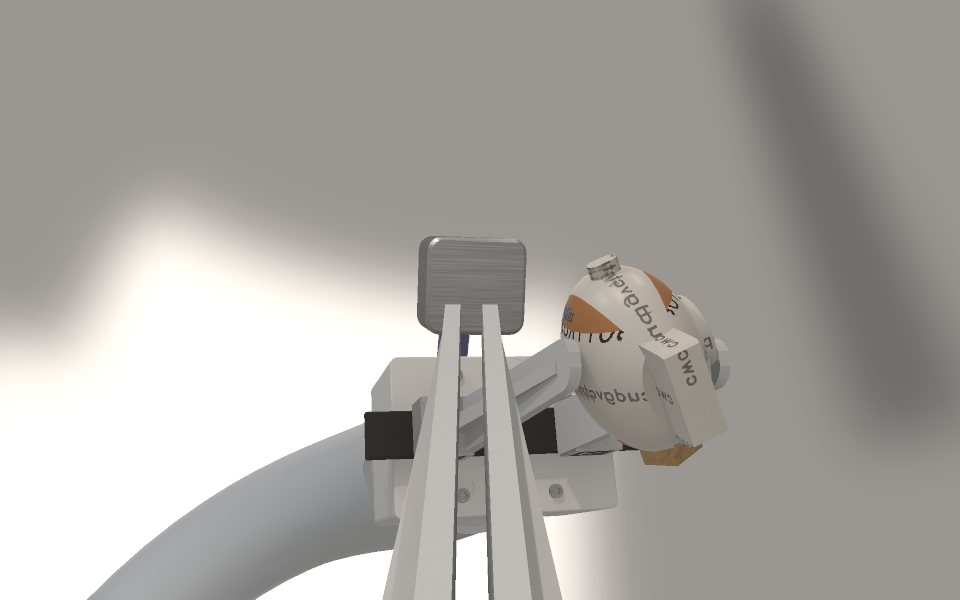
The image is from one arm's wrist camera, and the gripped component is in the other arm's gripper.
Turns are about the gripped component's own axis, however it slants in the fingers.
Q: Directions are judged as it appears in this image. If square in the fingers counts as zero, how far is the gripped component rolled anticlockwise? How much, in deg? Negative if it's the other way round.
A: 25
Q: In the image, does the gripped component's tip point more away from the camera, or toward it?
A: toward
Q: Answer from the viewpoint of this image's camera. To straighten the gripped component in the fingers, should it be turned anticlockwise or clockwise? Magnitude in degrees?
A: 25 degrees clockwise
